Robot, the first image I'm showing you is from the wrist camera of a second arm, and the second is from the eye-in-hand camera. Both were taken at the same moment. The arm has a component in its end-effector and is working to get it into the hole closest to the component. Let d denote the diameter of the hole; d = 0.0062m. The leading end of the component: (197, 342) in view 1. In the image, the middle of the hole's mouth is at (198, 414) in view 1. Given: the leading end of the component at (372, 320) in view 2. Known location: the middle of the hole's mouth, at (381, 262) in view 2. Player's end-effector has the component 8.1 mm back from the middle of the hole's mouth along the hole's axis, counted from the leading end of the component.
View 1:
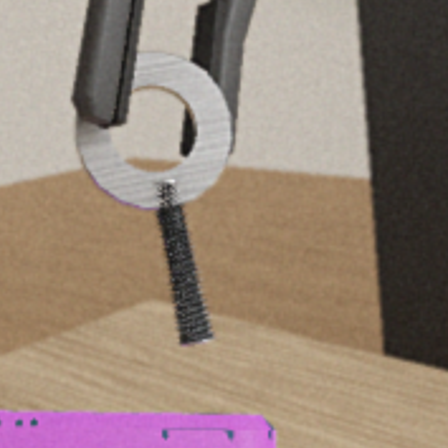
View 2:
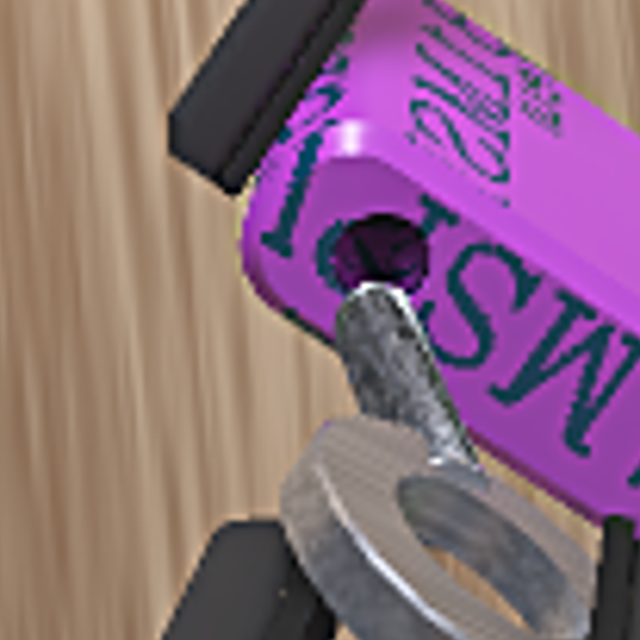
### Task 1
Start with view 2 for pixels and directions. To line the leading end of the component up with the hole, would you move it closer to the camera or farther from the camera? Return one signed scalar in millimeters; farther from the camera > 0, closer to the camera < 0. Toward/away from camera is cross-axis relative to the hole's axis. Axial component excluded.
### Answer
0.2
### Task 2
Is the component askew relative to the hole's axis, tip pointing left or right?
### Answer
left
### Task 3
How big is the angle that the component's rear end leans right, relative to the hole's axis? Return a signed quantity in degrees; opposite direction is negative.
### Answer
14
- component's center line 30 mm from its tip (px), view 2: (488, 620)
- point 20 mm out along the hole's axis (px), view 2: (361, 429)
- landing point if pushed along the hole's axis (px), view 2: (380, 259)
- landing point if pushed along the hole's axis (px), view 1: (199, 414)
